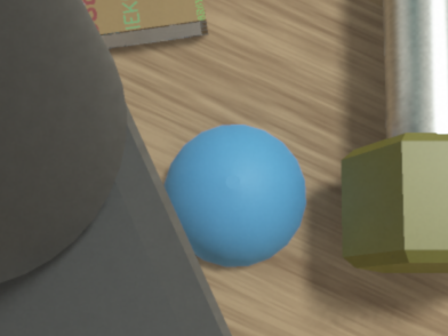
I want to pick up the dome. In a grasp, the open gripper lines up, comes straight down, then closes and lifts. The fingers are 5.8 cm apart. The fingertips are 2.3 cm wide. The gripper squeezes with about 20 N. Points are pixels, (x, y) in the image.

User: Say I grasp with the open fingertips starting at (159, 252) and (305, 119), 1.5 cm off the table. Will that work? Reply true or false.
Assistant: false
